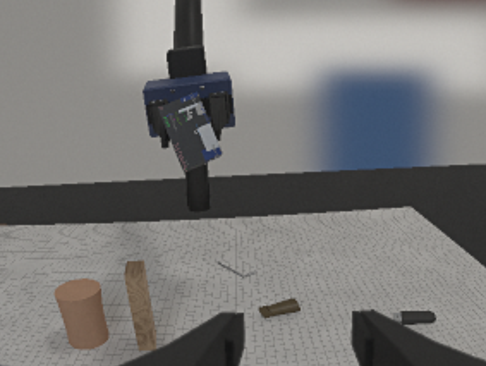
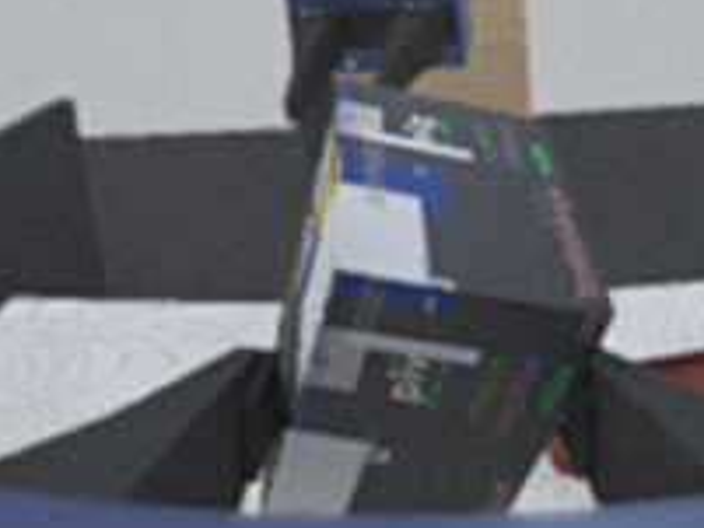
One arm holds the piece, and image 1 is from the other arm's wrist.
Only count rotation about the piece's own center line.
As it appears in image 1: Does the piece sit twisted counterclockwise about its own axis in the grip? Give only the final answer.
Yes
